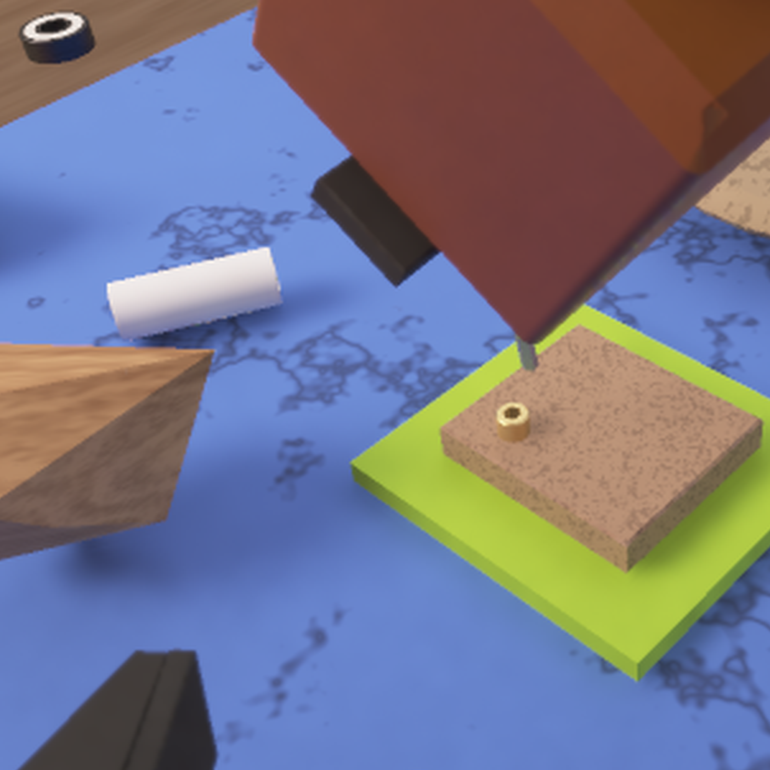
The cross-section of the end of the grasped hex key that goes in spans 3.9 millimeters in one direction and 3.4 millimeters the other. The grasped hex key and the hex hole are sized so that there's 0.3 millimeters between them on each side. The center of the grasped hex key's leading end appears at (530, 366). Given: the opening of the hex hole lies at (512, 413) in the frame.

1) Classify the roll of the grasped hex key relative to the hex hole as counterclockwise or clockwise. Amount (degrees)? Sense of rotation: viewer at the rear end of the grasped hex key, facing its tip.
Unclear from this view: somewhere between 7° counterclockwise and 58° counterclockwise. I'd look again from closer, or from another side.
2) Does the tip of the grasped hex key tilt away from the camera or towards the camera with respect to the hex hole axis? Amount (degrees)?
Hard to tell from this view: somewhere between 16° towards and 16° away. A closer look or another angle would help.
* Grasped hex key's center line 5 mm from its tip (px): (526, 350)
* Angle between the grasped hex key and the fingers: 38°
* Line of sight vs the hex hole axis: 47°
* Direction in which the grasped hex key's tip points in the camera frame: [0.16, 0.67, 0.72]
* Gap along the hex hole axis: 13.8 mm
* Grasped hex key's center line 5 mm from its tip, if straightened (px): (529, 349)
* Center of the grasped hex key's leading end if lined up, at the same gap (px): (508, 367)
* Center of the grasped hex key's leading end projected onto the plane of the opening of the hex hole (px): (533, 412)
